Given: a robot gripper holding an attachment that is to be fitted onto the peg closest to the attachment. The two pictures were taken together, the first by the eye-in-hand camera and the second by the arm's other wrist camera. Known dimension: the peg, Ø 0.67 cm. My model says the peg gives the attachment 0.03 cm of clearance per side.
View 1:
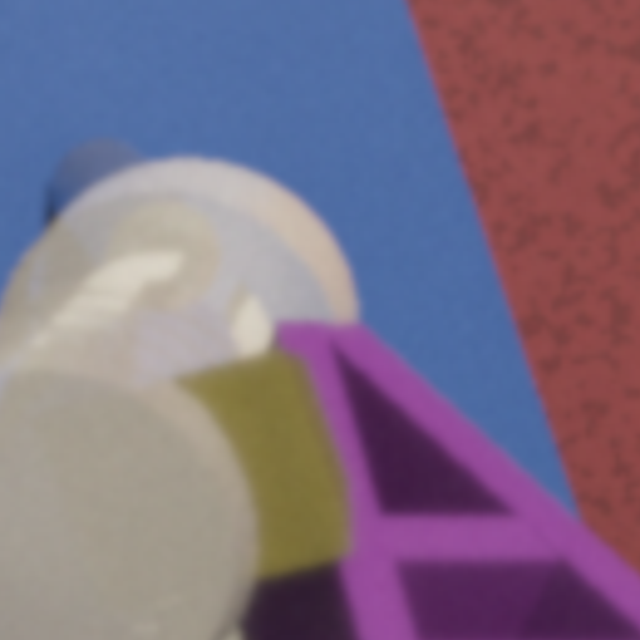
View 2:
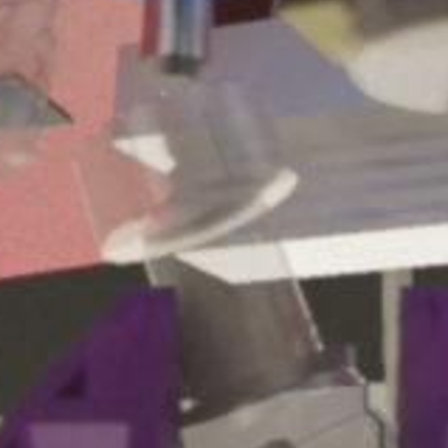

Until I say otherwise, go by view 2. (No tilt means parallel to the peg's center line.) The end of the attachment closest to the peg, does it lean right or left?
It leans left.
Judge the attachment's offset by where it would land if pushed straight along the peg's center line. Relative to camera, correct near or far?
Far
